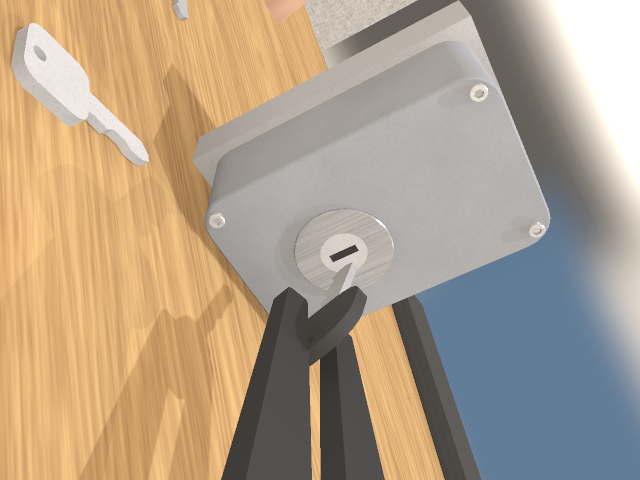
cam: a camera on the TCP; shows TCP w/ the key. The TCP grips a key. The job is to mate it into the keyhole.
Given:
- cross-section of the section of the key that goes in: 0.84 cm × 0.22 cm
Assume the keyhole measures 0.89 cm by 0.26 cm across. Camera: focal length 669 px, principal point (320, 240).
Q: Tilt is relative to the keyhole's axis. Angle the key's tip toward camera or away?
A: toward
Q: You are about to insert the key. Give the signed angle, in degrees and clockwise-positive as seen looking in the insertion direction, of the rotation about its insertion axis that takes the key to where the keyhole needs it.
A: +16°
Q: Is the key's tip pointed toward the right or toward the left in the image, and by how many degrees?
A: Toward the right, 10°
